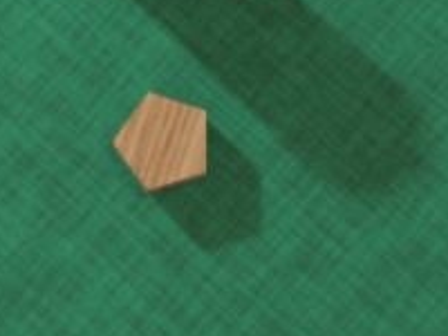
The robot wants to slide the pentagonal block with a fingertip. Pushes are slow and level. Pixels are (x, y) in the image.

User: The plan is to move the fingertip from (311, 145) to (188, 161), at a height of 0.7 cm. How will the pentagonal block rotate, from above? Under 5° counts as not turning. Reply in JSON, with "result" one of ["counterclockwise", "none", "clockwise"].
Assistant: {"result": "clockwise"}
